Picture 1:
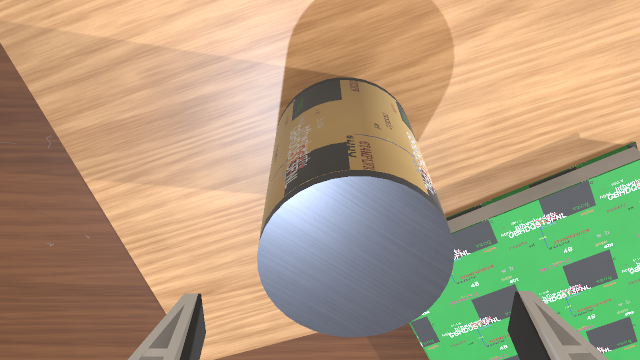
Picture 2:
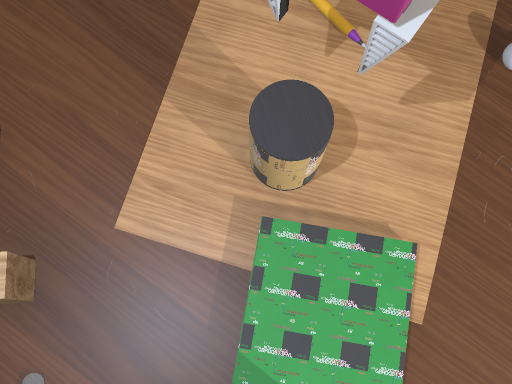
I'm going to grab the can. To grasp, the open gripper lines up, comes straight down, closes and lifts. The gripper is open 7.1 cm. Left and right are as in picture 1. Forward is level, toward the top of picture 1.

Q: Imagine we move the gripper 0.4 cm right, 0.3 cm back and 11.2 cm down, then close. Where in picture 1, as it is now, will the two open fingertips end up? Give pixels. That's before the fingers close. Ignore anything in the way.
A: [262, 133] and [436, 132]

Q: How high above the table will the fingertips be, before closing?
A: 7.0 cm

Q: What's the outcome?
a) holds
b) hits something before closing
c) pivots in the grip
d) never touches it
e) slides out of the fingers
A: e

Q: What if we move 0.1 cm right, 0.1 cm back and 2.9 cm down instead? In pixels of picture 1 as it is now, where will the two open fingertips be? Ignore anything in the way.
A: [225, 242] and [481, 240]

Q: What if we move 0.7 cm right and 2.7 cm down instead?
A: [248, 246] and [508, 244]

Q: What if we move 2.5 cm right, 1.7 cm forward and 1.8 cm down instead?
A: [312, 208] and [603, 206]
